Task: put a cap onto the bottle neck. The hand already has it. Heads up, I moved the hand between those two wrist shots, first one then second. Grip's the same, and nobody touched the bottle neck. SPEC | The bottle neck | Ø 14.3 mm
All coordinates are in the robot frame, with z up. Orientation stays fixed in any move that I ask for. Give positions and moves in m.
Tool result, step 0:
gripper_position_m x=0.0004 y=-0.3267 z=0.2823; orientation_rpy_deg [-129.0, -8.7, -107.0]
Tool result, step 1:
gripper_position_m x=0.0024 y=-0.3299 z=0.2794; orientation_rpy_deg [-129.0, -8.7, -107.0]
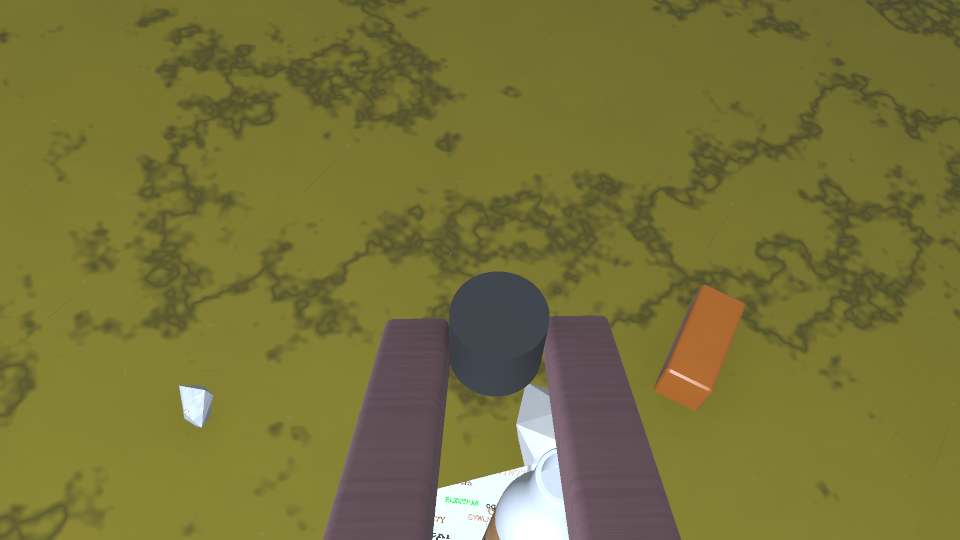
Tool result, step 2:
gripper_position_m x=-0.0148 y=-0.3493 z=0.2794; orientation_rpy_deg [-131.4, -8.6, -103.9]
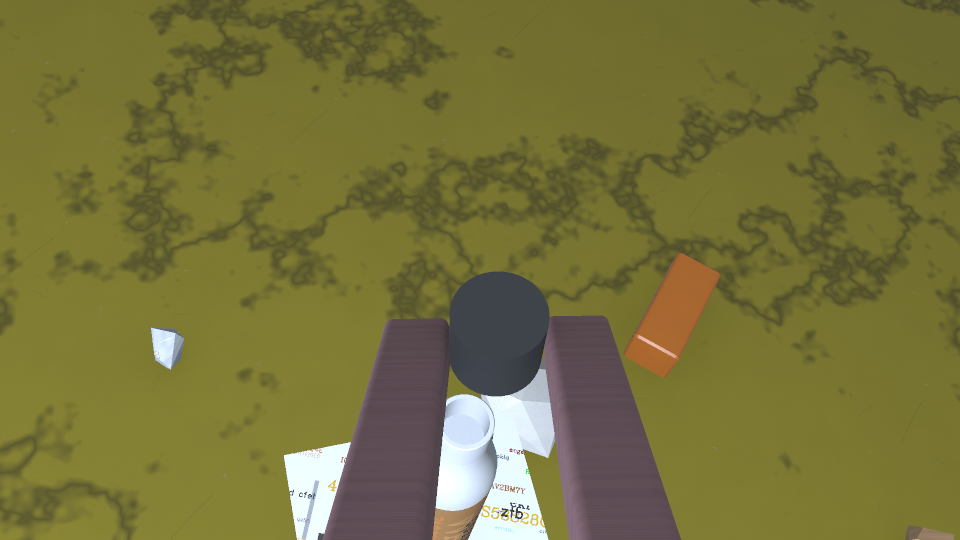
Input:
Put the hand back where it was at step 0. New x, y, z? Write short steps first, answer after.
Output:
Now at x=-0.0148 y=-0.3493 z=0.2794
Move by x=0.0152 y=0.0226 z=0.0029
x: -0.0148 + 0.0152 = 0.0004
y: -0.3493 + 0.0226 = -0.3267
z: 0.2794 + 0.0029 = 0.2823
So: x=0.0004 y=-0.3267 z=0.2823
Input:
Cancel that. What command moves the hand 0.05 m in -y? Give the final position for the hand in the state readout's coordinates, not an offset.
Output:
x=-0.0148 y=-0.3993 z=0.2794
